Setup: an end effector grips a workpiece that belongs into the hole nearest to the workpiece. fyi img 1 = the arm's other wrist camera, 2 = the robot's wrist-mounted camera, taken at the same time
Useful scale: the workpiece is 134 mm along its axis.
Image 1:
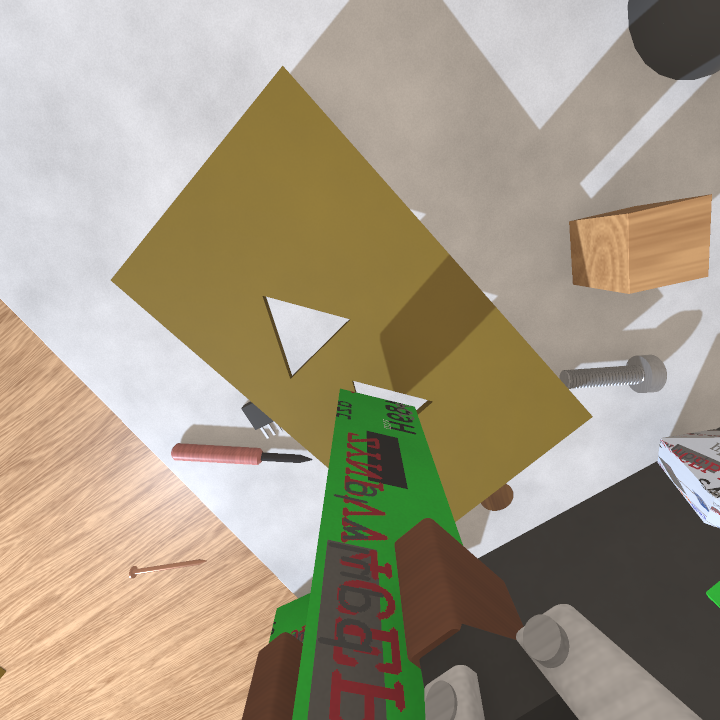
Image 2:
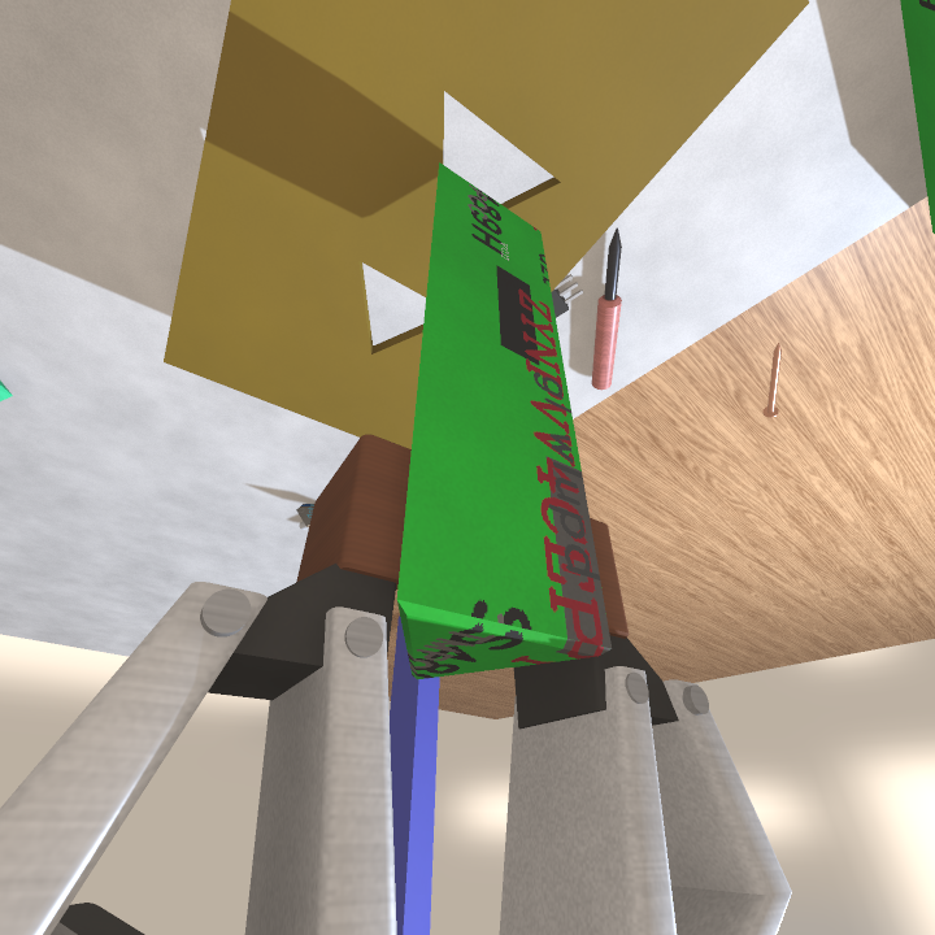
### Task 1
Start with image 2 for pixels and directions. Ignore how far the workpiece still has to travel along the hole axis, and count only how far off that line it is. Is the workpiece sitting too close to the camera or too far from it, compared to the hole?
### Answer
Too far
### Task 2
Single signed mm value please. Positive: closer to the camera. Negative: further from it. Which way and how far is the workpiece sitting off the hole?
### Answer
-9
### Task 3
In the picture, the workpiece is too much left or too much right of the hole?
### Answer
Too much left
